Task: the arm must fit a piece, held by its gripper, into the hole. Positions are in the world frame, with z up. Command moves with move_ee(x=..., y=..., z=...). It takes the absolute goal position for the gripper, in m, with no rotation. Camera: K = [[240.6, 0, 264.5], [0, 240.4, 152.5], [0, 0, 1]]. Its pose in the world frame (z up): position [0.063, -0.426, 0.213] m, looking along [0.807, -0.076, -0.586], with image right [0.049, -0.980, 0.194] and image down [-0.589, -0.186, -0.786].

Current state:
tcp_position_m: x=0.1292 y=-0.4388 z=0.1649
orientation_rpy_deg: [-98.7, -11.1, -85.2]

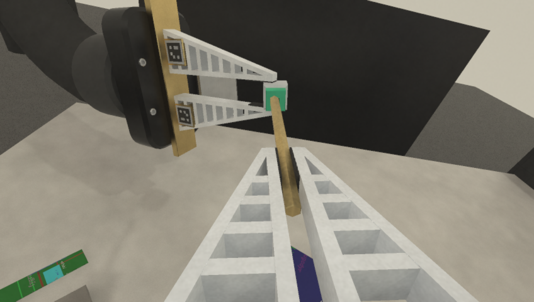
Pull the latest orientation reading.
[-98.7, -11.1, -85.2]
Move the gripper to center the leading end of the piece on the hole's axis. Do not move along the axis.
move_ee(x=0.1285, y=-0.4407, z=0.1608)
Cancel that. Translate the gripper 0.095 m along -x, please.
move_ee(x=0.0342, y=-0.4388, z=0.1649)
